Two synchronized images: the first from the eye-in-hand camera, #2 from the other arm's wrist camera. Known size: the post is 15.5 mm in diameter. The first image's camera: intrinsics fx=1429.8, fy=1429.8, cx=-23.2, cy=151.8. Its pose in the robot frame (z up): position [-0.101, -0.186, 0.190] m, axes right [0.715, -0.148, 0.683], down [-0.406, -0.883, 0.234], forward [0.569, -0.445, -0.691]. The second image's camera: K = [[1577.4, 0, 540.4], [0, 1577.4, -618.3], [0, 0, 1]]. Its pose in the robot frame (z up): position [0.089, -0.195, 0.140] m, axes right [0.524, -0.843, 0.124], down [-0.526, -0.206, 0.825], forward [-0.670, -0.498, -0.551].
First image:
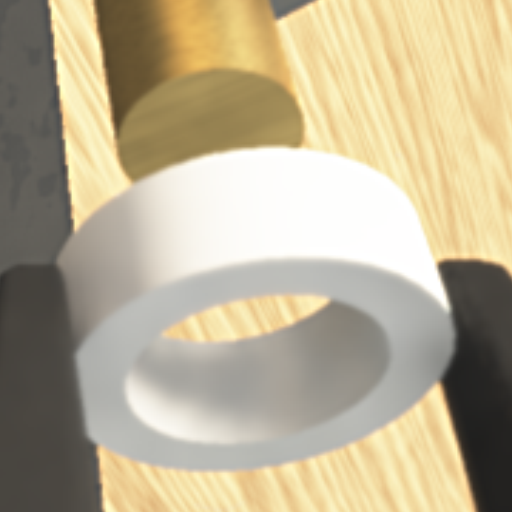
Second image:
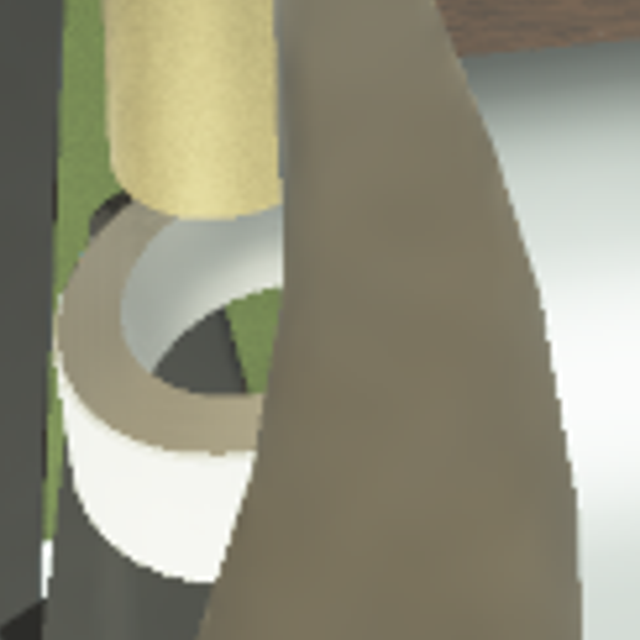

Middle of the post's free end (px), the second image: (228, 135)
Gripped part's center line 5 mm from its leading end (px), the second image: (269, 338)

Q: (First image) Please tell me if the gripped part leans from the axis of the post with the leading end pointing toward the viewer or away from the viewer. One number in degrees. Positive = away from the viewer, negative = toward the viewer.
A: -4.7

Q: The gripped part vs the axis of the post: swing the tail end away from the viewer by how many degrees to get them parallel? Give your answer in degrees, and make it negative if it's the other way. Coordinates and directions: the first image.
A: -4.7
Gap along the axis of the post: 12.3 mm
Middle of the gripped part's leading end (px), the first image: (233, 269)
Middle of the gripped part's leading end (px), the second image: (261, 278)
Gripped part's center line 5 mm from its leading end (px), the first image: (246, 322)
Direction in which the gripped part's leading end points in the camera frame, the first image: [-0.06, -0.74, 0.67]
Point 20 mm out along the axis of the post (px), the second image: (235, 385)
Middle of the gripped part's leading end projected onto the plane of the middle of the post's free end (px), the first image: (208, 159)
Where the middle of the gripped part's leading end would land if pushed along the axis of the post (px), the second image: (258, 123)

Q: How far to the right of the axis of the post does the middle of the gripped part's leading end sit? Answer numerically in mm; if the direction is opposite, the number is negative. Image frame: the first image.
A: -0.5

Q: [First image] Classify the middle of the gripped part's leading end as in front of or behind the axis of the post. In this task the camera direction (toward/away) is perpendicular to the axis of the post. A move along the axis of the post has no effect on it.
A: Behind

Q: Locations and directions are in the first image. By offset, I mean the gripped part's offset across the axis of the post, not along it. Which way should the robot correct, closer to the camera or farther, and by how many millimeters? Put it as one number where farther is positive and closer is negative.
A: -2.1 mm
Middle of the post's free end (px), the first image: (210, 140)
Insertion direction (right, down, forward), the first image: [-0.04, -0.69, 0.72]
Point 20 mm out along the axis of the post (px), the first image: (254, 329)
